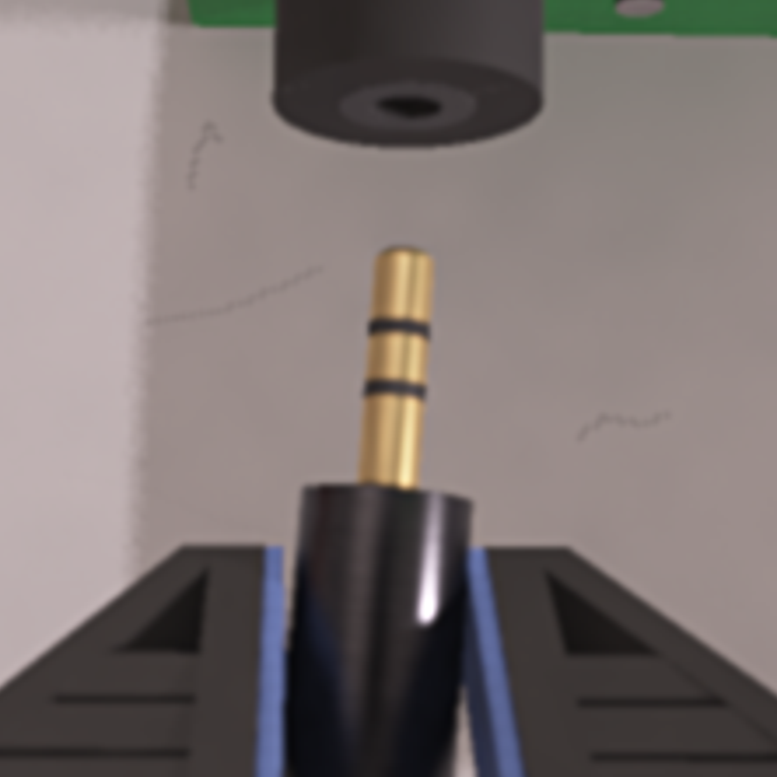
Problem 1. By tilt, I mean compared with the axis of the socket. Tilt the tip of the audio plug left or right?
Left
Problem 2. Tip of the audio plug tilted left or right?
Right
